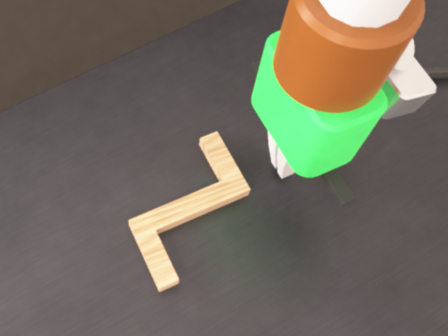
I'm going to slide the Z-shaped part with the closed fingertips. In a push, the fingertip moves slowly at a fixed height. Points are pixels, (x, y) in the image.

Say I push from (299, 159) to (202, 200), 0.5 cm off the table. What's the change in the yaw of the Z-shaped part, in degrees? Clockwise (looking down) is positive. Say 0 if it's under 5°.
0
